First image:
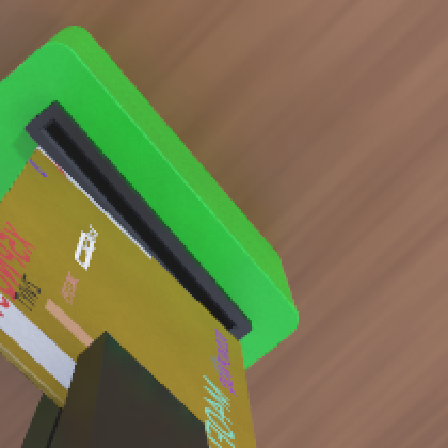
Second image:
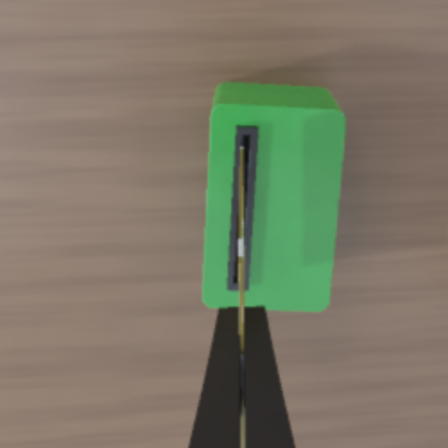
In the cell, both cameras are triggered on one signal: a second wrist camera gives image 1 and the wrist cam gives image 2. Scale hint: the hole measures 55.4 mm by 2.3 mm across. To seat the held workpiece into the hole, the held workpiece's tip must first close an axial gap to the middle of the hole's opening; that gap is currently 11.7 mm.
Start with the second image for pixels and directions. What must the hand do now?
Twist the held workpiece 4.1° clockwise, as seen from its tail end. Then push it straight in.
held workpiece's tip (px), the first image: (140, 248)
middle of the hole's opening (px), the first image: (141, 231)
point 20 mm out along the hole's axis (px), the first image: (138, 259)
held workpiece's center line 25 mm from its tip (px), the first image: (135, 289)
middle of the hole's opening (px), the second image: (242, 211)
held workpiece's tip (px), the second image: (242, 224)
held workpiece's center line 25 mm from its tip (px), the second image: (242, 256)
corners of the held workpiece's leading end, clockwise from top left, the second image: (239, 150), (242, 150), (244, 293), (242, 293)
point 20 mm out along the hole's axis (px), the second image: (242, 234)
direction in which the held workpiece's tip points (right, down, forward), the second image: [-0.06, -0.22, 0.97]
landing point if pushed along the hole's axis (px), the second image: (242, 211)
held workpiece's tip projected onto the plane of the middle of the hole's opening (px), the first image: (142, 232)

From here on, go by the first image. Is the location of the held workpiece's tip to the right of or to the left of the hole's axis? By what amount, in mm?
0.2 mm right

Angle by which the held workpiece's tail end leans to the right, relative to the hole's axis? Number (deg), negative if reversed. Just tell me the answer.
0.0
